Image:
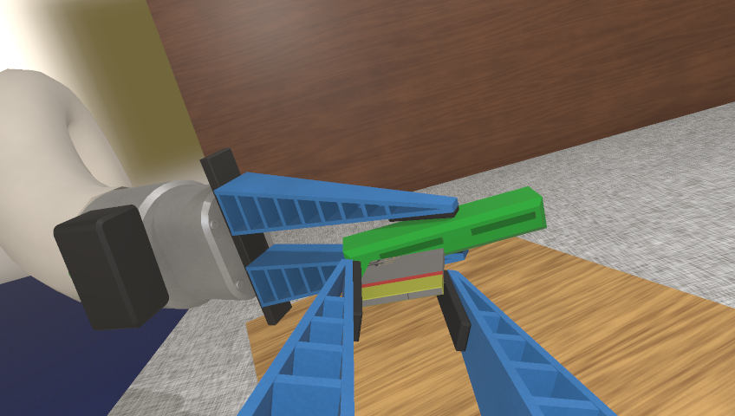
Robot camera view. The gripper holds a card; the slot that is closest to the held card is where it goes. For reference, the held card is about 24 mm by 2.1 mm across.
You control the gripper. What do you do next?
Tilt the card's rear end 10.1° to the right and 10.4° away from the viewer, pivoting on its leading end. Shift the card 2.4 mm to the right and 9.9 mm away from the viewer. Then slide it straight in.

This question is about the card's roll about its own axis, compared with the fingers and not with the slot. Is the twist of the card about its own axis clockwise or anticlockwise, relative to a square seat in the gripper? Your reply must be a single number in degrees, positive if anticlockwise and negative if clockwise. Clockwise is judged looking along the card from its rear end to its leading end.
21.1

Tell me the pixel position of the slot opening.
(411, 248)

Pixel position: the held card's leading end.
(406, 257)

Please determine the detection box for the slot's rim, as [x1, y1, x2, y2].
[379, 236, 443, 260]

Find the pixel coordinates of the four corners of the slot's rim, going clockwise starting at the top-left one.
(379, 254), (442, 236), (443, 243), (381, 260)

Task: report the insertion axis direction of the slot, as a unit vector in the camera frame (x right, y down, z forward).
[-0.05, -0.33, 0.94]

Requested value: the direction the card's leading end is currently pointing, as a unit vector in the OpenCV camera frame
[0.17, -0.22, 0.96]

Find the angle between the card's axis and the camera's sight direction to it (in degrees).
19.4°

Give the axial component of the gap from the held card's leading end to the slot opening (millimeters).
25.2 mm

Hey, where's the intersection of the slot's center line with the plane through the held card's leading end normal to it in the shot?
(422, 281)

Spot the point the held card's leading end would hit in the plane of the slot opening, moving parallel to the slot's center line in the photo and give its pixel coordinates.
(397, 228)

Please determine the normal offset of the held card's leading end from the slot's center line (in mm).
10.1 mm
